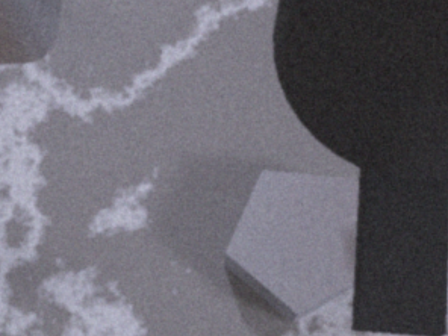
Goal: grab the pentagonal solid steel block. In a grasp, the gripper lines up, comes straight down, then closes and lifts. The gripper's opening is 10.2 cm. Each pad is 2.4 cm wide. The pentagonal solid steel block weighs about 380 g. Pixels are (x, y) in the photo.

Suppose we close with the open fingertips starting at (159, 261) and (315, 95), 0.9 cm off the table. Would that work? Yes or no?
No
